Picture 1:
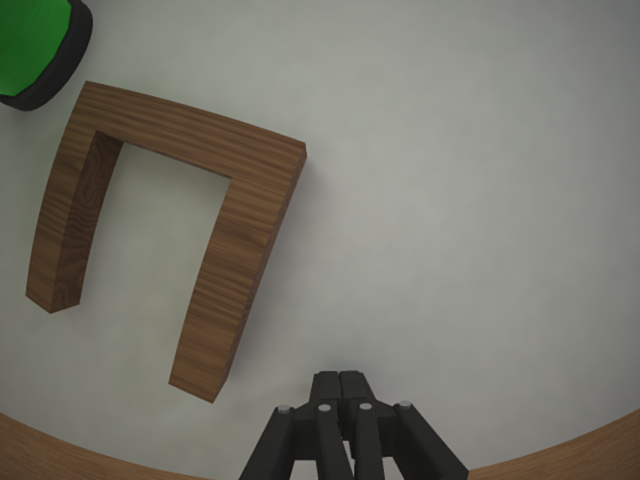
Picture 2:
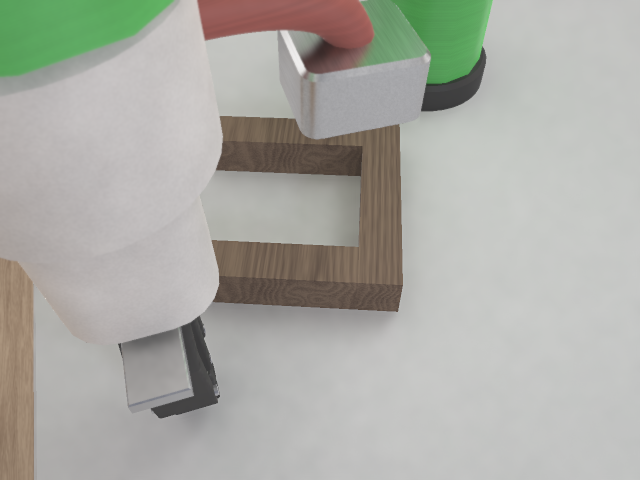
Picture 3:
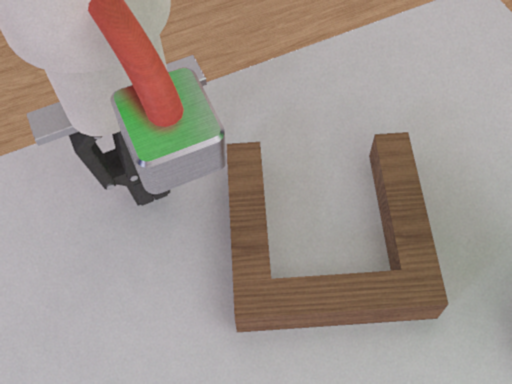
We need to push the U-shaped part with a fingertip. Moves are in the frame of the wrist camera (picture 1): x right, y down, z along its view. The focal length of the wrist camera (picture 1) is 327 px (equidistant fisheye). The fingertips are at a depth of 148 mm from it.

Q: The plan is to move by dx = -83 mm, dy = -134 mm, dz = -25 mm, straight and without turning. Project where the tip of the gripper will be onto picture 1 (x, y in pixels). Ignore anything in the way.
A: (153, 104)

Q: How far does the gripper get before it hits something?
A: About 51 mm
